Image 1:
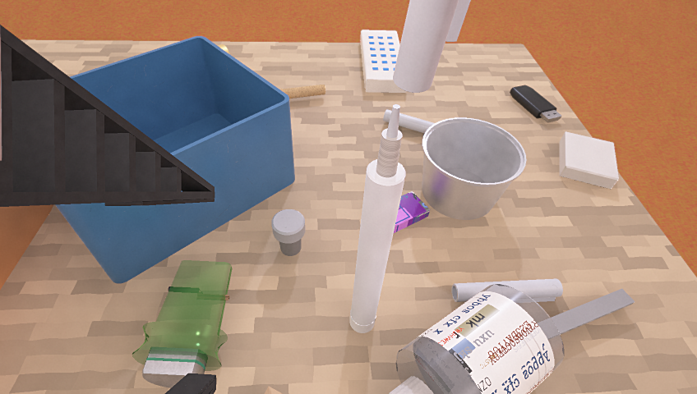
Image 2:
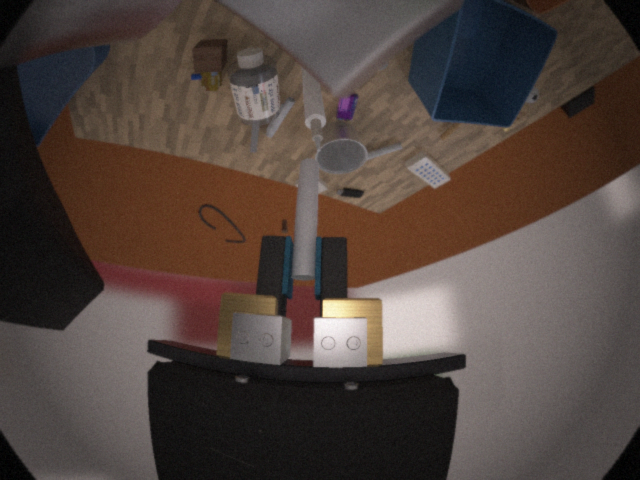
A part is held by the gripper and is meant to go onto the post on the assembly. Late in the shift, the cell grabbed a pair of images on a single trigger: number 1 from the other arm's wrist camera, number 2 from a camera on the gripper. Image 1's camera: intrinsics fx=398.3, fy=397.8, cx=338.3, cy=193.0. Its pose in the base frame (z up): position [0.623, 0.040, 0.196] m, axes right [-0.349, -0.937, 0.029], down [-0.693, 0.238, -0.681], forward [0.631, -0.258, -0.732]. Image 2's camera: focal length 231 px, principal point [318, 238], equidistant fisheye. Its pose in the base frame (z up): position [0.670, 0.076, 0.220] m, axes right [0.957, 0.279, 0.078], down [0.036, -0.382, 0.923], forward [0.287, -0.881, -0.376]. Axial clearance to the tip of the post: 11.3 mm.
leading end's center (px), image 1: [412, 81]
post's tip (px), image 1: [396, 106]
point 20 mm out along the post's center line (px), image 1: [407, 35]
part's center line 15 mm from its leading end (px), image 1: [427, 22]
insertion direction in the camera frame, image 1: [-0.03, 0.68, 0.73]
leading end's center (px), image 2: [309, 164]
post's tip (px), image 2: [318, 150]
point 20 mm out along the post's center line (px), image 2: [322, 179]
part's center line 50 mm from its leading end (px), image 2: [304, 261]
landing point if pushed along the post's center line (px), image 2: [308, 148]
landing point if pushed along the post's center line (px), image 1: [405, 118]
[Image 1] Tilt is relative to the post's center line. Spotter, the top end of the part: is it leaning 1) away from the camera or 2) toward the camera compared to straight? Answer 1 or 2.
2
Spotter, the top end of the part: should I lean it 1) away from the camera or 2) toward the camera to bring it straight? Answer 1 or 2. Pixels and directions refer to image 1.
1
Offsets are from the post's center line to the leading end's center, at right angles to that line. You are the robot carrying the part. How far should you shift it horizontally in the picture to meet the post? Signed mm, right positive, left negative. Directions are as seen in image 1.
-3 mm
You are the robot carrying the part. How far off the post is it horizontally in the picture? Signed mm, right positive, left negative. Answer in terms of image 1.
+3 mm
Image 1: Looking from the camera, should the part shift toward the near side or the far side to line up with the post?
Far side
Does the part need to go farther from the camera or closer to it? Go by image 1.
Farther from the camera, by 5 mm.
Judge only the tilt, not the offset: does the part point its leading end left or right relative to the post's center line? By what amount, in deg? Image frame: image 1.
left, 4°
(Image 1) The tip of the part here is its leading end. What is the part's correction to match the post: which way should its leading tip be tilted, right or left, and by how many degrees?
Right, 4 degrees
